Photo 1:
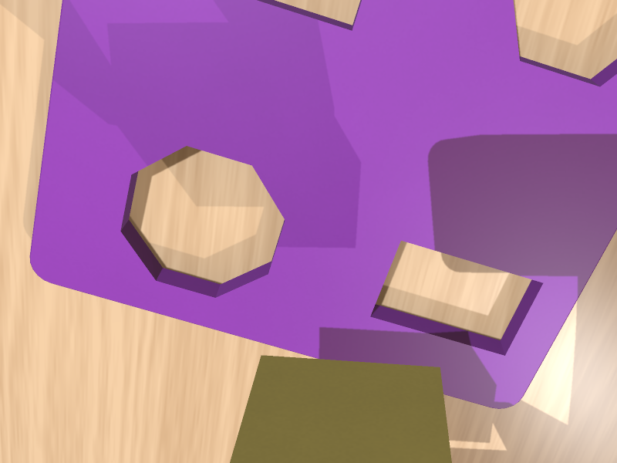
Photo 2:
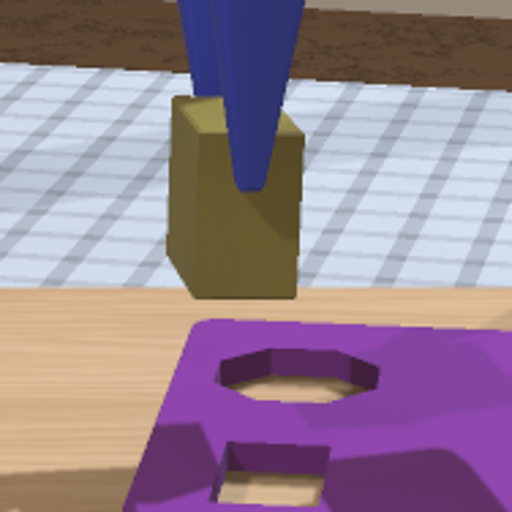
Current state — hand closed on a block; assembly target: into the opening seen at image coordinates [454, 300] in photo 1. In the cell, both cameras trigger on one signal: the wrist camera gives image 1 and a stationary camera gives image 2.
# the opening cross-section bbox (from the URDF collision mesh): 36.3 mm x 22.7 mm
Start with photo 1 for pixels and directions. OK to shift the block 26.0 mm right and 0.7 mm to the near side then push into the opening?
No. Tilt the block's back end 3° to the far side, pivoting on its leading end. Twist it 16° clockwise, as seen from its back end. Then make that move, and guide it straight in.
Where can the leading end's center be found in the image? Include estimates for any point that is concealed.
(348, 404)
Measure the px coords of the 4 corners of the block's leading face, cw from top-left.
(264, 356), (436, 367), (427, 450), (266, 437)
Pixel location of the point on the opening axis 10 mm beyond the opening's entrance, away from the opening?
(460, 322)
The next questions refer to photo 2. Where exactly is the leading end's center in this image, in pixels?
(229, 278)
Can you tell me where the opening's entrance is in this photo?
(271, 473)
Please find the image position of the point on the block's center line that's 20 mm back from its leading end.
(233, 186)
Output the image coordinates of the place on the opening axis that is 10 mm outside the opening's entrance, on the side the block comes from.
(271, 428)
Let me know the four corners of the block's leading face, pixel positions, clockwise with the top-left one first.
(169, 258), (262, 257), (293, 299), (195, 299)
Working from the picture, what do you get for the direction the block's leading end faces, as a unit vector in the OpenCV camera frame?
[-0.05, 0.94, 0.35]
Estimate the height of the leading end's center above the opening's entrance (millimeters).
35.1 mm
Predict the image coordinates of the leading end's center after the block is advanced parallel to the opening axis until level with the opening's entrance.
(228, 433)
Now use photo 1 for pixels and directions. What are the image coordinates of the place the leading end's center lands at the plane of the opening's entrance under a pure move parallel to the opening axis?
(350, 311)
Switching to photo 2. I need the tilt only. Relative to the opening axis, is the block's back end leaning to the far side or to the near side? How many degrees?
Far side, 2°
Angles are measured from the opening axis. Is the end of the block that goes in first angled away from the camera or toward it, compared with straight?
toward
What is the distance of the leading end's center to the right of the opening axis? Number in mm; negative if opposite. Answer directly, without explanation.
-9.2
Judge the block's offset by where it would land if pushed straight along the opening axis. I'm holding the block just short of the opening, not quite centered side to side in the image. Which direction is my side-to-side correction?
Rightward.
